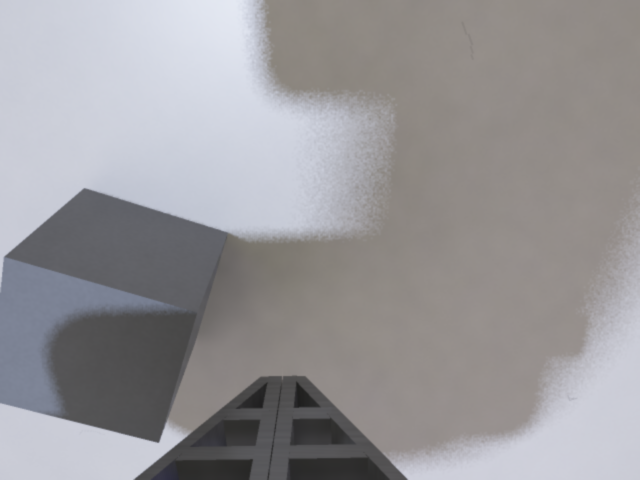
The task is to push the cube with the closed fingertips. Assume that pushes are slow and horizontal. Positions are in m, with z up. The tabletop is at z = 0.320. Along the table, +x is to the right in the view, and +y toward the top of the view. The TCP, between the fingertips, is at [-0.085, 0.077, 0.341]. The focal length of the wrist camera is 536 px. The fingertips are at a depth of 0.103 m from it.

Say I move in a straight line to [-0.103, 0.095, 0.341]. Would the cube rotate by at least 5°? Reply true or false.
true

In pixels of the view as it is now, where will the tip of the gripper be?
[179, 310]
